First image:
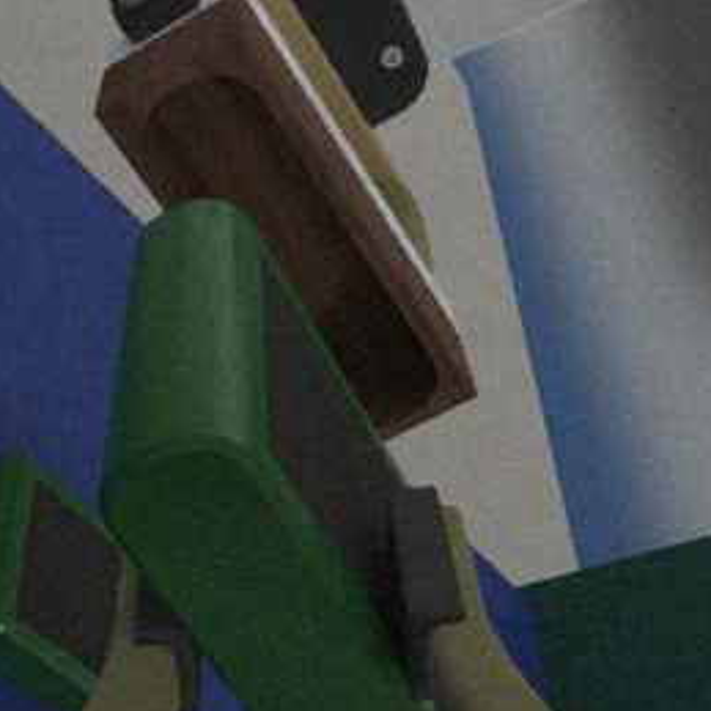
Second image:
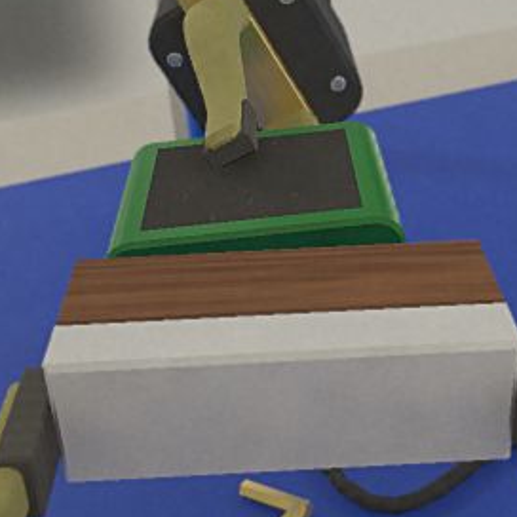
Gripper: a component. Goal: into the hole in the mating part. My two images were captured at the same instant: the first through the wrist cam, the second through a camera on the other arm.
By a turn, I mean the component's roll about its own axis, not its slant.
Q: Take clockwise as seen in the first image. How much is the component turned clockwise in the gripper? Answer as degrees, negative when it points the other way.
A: -24
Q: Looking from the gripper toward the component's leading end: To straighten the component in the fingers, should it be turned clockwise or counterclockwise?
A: Clockwise
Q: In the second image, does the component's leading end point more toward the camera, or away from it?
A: Toward
